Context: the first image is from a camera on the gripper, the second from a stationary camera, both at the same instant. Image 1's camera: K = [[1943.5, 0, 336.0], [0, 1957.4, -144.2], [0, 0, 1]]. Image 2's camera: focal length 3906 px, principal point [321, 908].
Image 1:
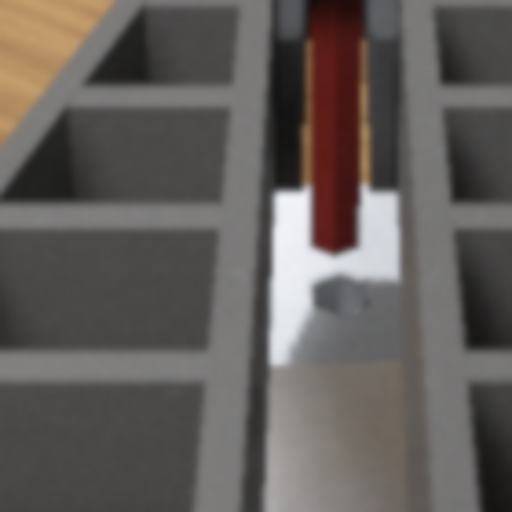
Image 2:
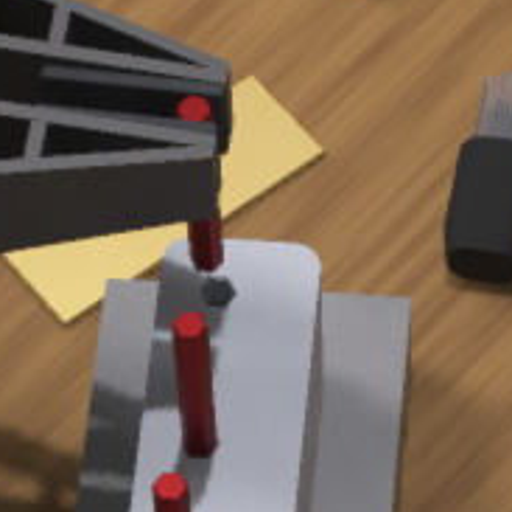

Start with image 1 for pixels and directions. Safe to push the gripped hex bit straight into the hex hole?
No. Roll the gripped hex bit 3° counterclockwise, as seen from its top. Move the gripped hex bit 0.6 mm right and 1.5 mm away from the camera. Then slide it straight in.
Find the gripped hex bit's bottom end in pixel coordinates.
[334, 240]
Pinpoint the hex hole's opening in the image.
[340, 291]
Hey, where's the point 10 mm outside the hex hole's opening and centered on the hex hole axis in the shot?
[340, 212]
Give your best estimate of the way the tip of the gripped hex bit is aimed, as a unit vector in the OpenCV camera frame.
[-0.01, 0.87, 0.50]
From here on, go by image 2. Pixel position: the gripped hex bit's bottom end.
[207, 260]
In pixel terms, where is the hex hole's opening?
[217, 291]
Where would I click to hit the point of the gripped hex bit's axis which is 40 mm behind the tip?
[194, 111]
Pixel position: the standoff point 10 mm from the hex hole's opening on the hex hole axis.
[214, 256]
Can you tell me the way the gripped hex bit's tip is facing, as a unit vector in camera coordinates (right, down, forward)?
[0.02, 0.41, 0.91]
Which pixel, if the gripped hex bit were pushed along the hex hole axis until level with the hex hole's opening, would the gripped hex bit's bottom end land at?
[209, 287]
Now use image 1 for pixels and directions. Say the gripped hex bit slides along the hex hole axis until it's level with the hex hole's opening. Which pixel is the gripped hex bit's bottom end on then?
[334, 301]
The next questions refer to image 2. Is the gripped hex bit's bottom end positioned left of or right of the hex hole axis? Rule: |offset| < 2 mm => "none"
none
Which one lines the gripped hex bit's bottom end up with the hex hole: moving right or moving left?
Right
